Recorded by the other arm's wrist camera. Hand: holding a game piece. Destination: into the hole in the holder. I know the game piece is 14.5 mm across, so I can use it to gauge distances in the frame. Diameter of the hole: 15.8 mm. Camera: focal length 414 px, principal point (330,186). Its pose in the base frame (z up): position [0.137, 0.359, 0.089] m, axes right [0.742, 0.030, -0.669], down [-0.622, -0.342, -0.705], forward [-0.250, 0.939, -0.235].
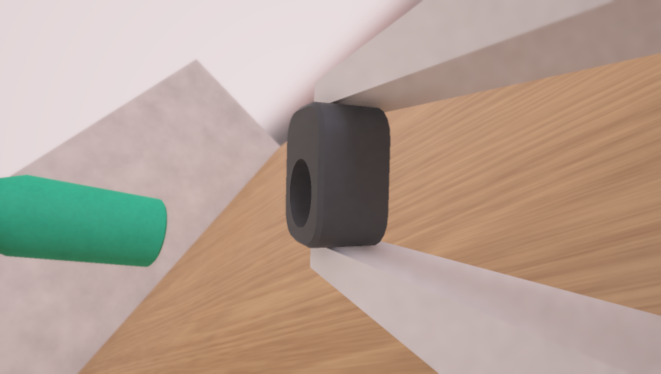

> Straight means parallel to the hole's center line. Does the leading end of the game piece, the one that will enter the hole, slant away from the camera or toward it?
away
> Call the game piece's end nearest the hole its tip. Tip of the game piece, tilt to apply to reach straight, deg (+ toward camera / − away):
19.2°
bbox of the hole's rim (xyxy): [289, 158, 311, 228]
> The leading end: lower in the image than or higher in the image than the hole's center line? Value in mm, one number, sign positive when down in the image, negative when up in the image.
8.4
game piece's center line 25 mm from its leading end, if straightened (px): (11,236)
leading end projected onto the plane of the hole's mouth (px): (291,229)
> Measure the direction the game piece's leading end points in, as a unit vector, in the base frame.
[0.26, 0.56, -0.79]
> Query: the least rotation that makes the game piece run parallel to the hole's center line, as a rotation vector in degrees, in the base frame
[-6, -16, -13]
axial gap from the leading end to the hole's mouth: 30.5 mm
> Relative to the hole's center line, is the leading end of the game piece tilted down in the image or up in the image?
down
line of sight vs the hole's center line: 72.0°
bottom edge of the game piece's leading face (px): (148,264)
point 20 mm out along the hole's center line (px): (208,192)
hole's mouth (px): (299,193)
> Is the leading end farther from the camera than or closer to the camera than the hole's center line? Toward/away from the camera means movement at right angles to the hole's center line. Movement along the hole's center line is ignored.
farther
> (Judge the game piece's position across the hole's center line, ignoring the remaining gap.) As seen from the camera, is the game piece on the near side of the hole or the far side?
far
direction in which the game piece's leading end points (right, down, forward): [0.74, 0.20, 0.64]
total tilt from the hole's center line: 21.5°
